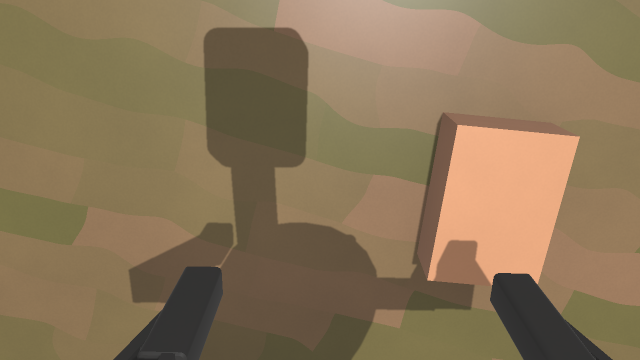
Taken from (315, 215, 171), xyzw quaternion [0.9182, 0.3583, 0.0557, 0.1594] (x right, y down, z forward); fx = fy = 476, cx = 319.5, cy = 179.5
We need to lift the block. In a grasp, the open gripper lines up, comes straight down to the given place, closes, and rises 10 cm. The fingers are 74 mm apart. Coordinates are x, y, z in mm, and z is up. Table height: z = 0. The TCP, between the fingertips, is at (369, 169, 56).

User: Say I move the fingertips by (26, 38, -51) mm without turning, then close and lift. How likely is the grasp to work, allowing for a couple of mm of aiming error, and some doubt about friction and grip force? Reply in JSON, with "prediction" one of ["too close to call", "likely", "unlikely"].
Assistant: {"prediction": "likely"}
